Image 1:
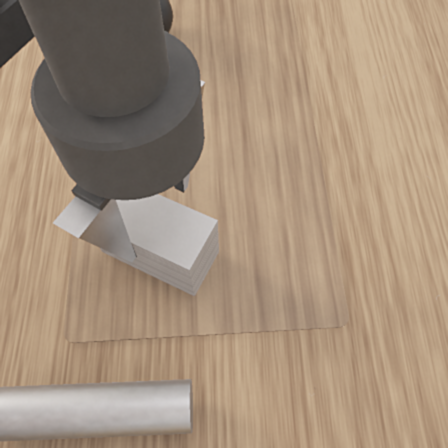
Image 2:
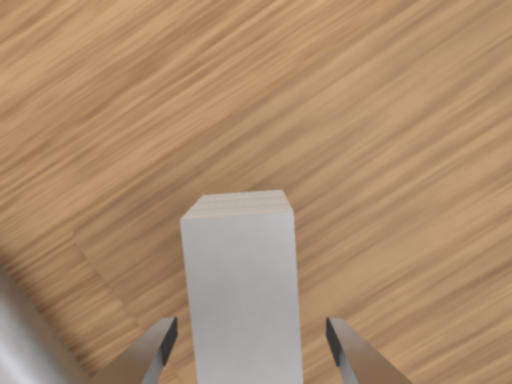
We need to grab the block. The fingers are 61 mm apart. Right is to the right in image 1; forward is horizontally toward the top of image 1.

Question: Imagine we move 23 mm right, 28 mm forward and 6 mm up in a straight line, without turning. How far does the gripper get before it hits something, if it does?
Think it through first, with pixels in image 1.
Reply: Path of the gripper's tip: (156, 221) to (187, 185)
Height above the table: 54 mm to 59 mm
After 7 mm, a finger hits the block at (133, 243).
Answer: About 7 mm
